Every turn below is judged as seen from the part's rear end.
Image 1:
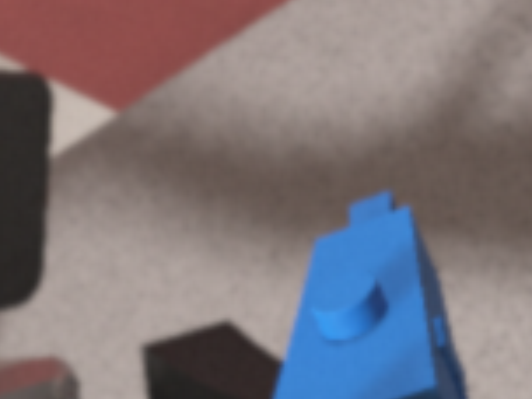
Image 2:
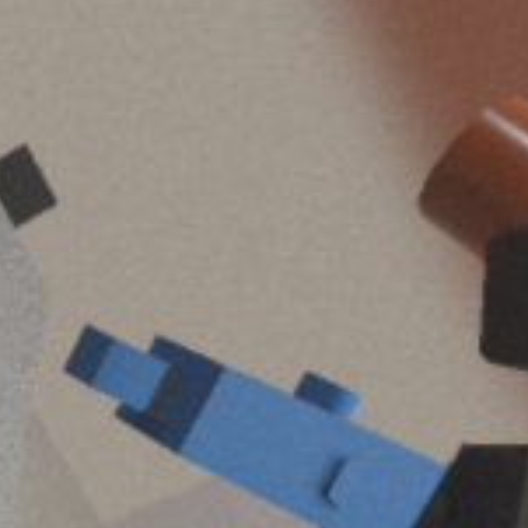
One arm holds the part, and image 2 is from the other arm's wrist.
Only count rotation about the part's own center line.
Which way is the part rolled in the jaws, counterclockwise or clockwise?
counterclockwise
